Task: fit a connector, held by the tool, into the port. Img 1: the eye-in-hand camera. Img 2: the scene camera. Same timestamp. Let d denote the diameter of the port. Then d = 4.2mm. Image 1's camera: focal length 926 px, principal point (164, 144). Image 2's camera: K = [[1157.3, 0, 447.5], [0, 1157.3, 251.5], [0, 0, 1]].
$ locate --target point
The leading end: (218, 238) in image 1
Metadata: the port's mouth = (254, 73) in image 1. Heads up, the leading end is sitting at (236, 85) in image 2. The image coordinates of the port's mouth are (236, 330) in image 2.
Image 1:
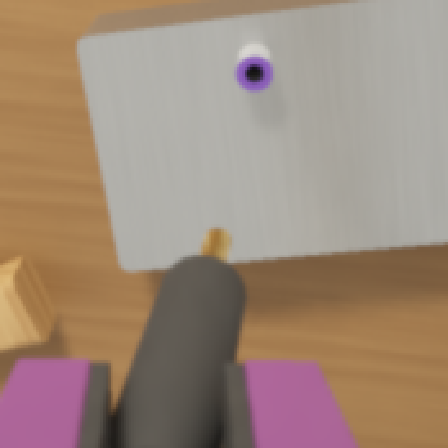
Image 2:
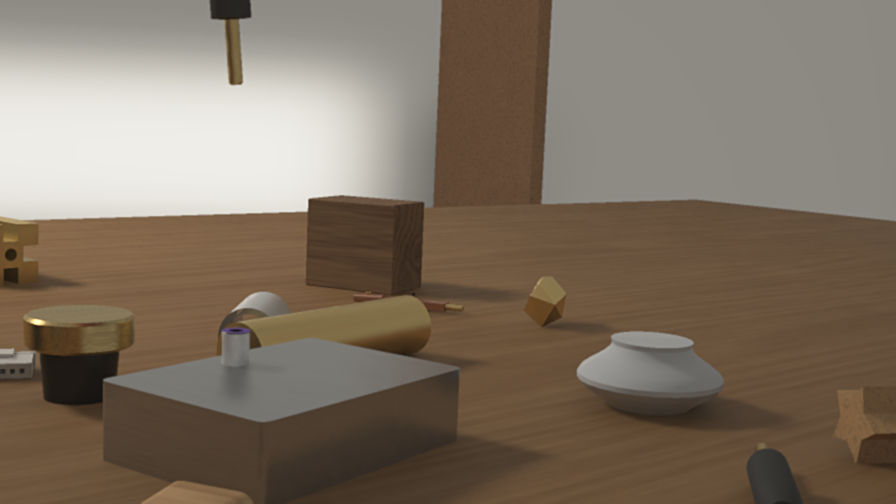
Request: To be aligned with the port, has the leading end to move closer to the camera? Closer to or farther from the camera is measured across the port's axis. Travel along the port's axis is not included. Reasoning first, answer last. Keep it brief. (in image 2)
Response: Image 2: leading end at (236, 85), port at (236, 330)
Image 1: leading end at (218, 238), port at (254, 73)
Let g be the gap along the axis, d the offset away from image 2's camera, and s the offset to the right in image 2
s ≈ -1.4 mm
In image 2 it looks 66.6 mm out along the axis: 0.98 g + 0.19 d = 66.6
In image 1 it looks 23.8 mm out along the axis: 0.29 g - 0.78 d + 0.55 s = 23.8
Solving: g = 69.1 mm, d = -5.8 mm
=> no
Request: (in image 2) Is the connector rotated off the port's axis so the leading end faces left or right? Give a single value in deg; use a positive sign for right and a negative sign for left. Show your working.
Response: Leading end at (236, 85)
20 mm back along its center line: (230, 10)
If it were straight, that would be at (237, 10)
The difference has a component of 6.8 px left
At about 3.77 px/mm, that's 6.8 / 3.77 = 1.8 mm
Its back end leans asin(1.8 / 20) = 5° that way, so its leading end points right
=> 5
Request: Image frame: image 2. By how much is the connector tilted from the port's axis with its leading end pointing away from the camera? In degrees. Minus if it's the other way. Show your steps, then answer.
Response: If it were straight, the connector would be seen about 91° from end-on
It's seen about 92° from end-on
Its back end leans 92 - 91 = 1° farther from the camera, so its leading end points closer to the camera
=> -1
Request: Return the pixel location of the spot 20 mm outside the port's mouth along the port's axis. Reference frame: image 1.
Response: (253, 104)
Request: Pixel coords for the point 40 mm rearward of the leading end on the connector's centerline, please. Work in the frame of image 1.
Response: (177, 389)
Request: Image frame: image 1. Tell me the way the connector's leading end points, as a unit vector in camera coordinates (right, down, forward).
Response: [0.16, -0.29, 0.94]
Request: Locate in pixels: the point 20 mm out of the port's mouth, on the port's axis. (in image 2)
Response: (237, 260)
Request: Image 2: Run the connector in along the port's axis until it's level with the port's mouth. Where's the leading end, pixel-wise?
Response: (231, 334)
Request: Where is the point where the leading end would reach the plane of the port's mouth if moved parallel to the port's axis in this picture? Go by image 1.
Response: (233, 89)
